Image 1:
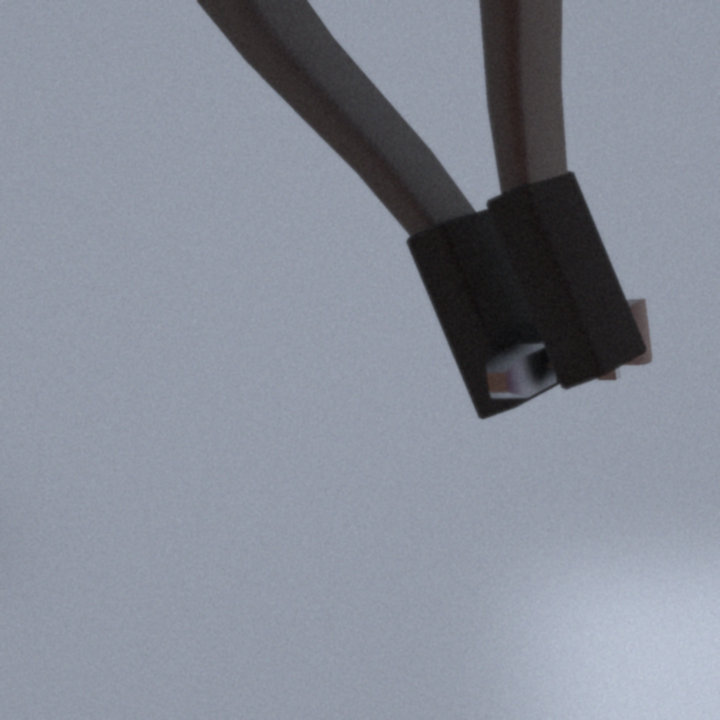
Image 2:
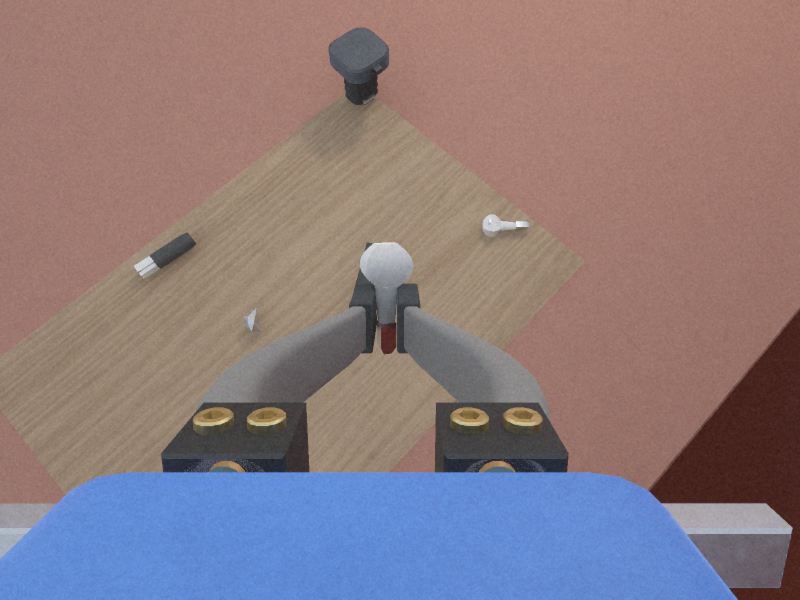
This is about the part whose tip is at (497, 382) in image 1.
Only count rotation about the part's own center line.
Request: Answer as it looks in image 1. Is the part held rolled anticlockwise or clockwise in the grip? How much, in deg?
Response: clockwise, 17°
